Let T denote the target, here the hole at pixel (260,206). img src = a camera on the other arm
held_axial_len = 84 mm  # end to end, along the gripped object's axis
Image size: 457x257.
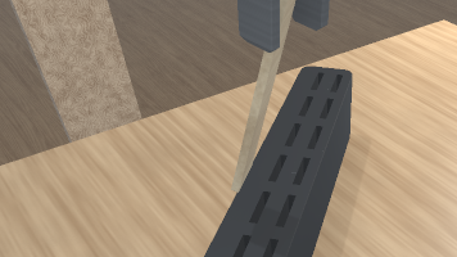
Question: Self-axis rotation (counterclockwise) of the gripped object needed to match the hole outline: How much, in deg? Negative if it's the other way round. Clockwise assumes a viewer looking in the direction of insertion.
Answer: -2
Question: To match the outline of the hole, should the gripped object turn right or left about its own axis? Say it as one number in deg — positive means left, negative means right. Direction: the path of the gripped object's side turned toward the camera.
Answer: 2
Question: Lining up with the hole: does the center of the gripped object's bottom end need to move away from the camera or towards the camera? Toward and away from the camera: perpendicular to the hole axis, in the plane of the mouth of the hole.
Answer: Away
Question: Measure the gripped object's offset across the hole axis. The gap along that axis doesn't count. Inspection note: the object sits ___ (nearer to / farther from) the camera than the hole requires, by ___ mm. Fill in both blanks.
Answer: Nearer to, 4.2 mm
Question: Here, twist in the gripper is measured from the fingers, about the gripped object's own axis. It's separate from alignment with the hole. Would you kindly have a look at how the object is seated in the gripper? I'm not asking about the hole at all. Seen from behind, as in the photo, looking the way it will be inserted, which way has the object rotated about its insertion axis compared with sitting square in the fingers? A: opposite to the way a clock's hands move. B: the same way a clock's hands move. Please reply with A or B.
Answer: A
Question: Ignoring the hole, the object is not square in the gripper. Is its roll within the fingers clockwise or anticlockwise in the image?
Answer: Anticlockwise
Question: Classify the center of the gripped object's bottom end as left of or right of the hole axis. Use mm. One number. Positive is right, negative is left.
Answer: -6.8
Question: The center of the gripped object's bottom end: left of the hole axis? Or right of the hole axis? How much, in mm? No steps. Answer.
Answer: Left, 6.8 mm
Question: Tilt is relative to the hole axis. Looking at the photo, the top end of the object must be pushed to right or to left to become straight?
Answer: left
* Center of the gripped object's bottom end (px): [242, 176]
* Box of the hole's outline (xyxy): [248, 191, 271, 223]
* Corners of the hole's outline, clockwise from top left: [263, 191], [271, 192], [257, 223], [248, 222]
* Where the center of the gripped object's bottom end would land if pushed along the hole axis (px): [247, 213]
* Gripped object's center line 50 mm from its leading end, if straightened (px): [226, 70]
